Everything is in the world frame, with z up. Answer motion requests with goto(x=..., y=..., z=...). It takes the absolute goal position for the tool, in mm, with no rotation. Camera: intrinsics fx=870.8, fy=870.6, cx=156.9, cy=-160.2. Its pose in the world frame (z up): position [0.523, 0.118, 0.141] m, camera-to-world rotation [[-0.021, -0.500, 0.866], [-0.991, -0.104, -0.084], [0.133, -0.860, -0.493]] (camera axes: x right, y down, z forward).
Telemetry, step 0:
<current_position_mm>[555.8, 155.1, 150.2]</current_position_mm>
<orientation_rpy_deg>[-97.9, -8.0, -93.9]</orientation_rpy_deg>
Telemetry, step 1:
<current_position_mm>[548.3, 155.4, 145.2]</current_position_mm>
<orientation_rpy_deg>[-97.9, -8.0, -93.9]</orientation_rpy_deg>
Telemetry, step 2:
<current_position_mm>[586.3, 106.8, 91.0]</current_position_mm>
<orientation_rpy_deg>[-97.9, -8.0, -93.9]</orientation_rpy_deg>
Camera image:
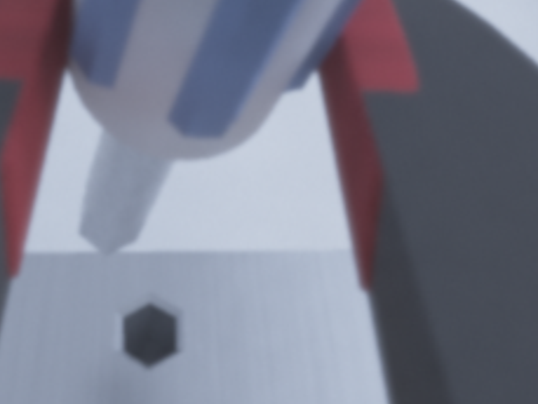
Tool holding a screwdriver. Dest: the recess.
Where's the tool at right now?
[586.3, 106.8, 91.0]

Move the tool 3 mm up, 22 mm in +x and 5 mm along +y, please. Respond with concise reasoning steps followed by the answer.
Now at [586.3, 106.8, 91.0]
Move by [22.0, 5.0, 3.0]
x: 586.3 + 22.0 = 608.3
y: 106.8 + 5.0 = 111.8
z: 91.0 + 3.0 = 94.0
Answer: goto(x=608.3, y=111.8, z=94.0)

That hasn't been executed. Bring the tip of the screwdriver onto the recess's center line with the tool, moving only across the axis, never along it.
goto(x=583.9, y=102.1, z=91.7)

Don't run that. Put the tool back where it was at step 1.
goto(x=548.3, y=155.4, z=145.2)
